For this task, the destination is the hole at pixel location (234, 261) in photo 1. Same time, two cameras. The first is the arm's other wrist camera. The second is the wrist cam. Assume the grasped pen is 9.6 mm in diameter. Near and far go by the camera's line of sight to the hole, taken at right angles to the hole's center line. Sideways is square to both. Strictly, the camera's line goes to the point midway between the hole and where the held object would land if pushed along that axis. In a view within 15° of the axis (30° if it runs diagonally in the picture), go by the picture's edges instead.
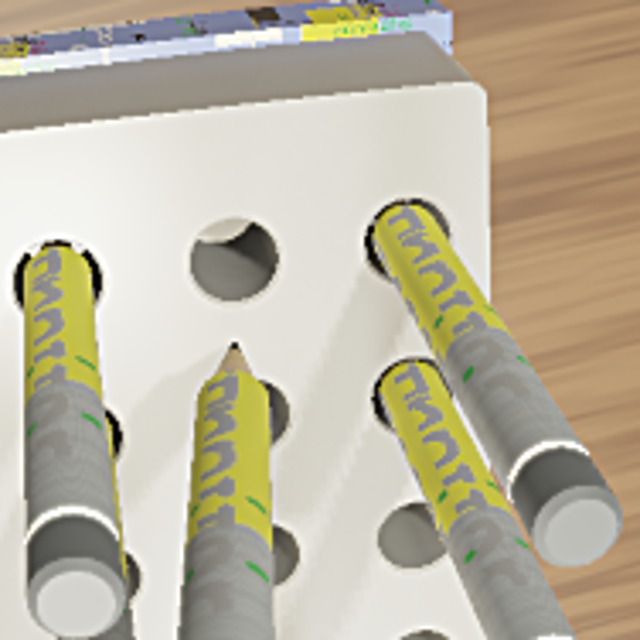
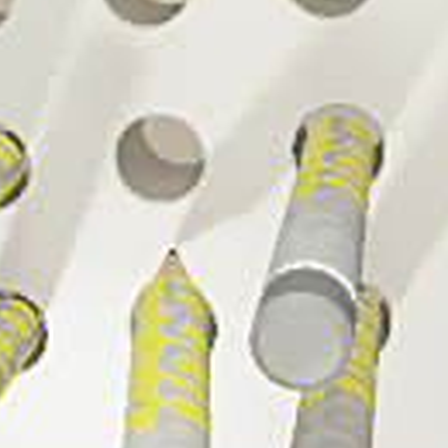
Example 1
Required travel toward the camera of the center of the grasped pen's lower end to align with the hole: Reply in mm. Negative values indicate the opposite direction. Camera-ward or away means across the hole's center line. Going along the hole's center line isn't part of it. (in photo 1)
12

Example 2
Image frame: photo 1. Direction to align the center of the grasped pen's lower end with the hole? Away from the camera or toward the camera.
Toward

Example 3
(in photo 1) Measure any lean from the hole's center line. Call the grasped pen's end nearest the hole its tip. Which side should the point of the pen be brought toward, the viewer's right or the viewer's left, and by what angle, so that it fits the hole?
The viewer's left, 6°

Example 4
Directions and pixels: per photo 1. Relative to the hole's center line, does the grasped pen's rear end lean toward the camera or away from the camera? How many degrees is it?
6° toward

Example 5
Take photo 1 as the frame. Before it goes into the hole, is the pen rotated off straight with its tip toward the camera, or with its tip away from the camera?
It's rotated with its tip away from the camera.
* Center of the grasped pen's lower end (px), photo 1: (234, 344)
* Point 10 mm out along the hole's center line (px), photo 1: (243, 290)
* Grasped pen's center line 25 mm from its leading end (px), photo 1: (232, 415)
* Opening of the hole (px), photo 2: (173, 329)
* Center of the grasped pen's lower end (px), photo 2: (172, 250)
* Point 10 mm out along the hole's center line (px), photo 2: (162, 353)
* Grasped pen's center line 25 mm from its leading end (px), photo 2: (170, 321)
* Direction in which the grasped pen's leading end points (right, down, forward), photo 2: [-0.01, -0.36, 0.93]
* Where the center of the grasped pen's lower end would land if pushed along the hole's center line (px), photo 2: (174, 248)
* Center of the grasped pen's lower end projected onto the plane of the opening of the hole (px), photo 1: (233, 340)

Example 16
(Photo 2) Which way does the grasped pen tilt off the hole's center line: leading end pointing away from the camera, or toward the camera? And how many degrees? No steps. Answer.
1° toward

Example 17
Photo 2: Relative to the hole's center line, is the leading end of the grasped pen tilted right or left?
Left

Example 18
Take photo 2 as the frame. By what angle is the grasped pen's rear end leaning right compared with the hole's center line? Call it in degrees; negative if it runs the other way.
9
